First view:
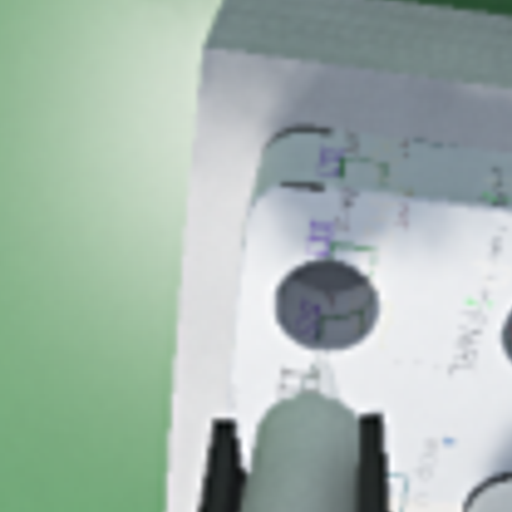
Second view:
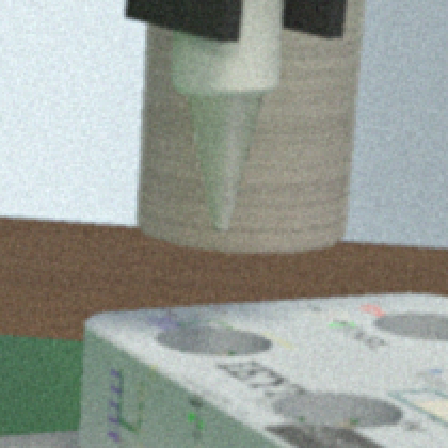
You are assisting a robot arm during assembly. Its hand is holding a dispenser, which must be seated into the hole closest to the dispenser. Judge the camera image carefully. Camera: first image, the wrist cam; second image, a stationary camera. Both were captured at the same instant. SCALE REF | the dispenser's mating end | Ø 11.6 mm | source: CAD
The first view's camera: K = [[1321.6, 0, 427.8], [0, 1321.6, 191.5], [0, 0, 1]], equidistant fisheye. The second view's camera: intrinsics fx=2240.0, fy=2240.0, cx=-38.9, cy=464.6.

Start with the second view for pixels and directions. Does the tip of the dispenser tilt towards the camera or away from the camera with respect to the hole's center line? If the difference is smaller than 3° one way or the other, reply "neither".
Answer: neither

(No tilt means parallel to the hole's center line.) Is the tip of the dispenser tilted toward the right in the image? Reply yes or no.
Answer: yes
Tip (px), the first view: x=321, y=362
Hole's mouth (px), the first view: x=326, y=307
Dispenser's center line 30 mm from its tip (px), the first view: x=307, y=475
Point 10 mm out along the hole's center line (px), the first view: x=323, y=338
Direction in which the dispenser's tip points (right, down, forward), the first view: [-0.01, -0.39, 0.92]
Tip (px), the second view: x=220, y=229
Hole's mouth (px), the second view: x=213, y=341
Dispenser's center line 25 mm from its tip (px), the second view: x=225, y=61
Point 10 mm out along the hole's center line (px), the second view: x=218, y=277
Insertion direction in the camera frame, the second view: [-0.03, 0.95, 0.30]
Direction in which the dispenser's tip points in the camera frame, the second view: [0.00, 0.96, 0.28]
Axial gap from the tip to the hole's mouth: 17 mm
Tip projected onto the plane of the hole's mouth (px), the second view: x=213, y=341
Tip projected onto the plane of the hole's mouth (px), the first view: x=326, y=306
